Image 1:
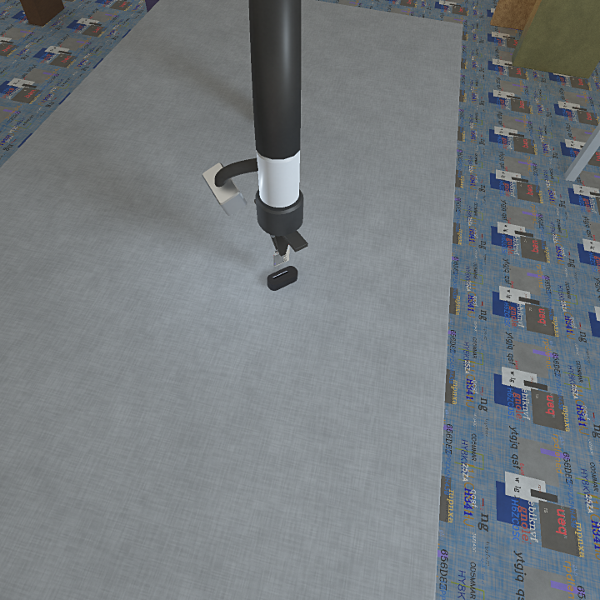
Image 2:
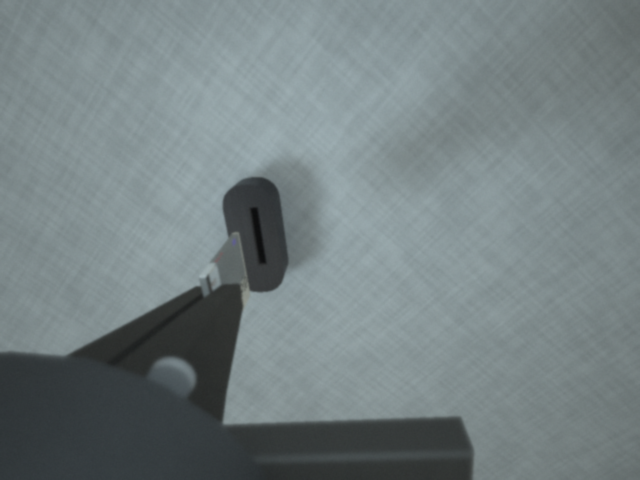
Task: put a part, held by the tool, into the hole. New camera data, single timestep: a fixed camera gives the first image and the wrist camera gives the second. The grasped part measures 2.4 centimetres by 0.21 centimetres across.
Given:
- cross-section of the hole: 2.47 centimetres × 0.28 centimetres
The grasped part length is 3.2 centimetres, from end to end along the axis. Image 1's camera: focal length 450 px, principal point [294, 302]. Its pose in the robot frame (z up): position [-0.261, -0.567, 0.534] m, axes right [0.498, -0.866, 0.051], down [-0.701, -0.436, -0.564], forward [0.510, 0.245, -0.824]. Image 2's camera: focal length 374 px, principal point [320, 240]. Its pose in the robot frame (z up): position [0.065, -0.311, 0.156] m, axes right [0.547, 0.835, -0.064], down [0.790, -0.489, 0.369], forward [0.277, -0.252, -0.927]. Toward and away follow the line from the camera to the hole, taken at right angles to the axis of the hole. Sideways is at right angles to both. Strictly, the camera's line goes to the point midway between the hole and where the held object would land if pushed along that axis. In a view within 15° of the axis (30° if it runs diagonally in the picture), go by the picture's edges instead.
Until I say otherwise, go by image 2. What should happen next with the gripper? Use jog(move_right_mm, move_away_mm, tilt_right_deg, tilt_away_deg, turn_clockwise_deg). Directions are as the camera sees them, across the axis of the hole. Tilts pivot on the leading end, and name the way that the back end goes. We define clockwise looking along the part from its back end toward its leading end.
jog(-0.1, 0.1, 0, 0, 0)
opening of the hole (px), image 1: [280, 274]
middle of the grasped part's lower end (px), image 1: [281, 263]
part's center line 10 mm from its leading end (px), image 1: [281, 258]
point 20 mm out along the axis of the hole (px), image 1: [281, 266]
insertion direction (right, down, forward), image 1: [-0.05, 0.56, 0.82]
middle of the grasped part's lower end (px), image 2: [241, 264]
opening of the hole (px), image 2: [258, 237]
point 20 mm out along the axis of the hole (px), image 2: [246, 257]
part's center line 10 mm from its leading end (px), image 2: [234, 278]
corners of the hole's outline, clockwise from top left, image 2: [250, 208], [256, 208], [265, 263], [259, 264]
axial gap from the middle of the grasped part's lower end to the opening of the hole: 27 mm
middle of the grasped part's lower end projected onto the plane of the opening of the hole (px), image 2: [258, 237]
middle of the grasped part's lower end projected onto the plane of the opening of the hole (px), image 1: [280, 274]

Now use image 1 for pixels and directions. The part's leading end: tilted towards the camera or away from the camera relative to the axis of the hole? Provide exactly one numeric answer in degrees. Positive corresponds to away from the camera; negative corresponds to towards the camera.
0
